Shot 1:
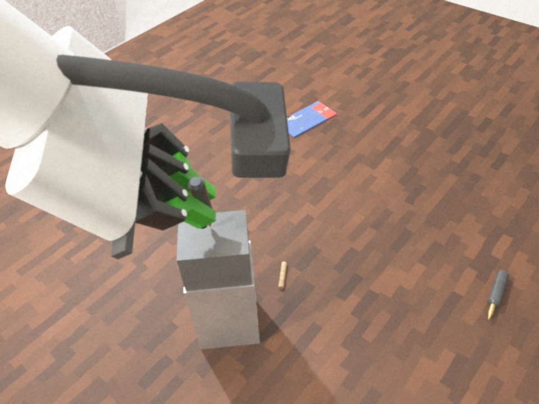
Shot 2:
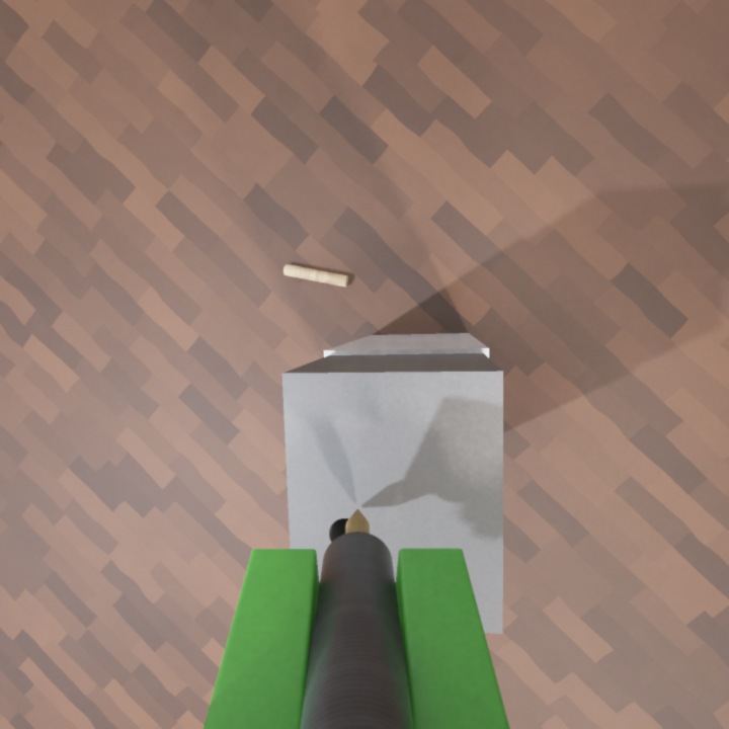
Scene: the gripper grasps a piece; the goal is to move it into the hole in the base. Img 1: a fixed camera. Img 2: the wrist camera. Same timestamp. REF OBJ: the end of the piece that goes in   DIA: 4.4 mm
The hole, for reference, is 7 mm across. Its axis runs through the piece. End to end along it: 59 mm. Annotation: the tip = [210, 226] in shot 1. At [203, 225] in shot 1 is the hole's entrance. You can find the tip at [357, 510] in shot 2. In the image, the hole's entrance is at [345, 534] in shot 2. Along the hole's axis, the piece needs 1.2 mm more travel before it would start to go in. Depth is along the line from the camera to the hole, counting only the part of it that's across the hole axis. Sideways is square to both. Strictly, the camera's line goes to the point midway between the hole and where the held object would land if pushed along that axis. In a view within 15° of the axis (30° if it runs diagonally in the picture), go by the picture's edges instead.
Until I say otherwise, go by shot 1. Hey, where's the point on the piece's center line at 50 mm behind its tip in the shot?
[197, 189]
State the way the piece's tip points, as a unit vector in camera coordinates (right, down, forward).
[0.07, 0.54, 0.84]
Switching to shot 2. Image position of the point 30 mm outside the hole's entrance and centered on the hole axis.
[304, 631]
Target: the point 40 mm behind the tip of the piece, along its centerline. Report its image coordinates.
[357, 666]
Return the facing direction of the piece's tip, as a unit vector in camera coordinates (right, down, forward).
[-0.01, -0.15, 0.99]
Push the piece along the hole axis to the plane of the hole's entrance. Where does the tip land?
[358, 508]
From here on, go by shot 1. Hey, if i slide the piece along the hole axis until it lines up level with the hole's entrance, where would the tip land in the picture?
[210, 227]
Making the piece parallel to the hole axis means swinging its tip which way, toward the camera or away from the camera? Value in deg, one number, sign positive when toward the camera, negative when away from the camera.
9
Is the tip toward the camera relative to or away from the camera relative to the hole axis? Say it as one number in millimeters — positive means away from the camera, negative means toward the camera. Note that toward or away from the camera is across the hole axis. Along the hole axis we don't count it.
-4
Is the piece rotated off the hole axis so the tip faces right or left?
right
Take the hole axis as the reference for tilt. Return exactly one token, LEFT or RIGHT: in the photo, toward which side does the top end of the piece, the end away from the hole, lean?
LEFT
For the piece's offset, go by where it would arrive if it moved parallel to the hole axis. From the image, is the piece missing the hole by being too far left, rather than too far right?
No
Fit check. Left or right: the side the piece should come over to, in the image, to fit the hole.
Left
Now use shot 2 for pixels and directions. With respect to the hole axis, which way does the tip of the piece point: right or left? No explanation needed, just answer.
left
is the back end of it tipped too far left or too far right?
right
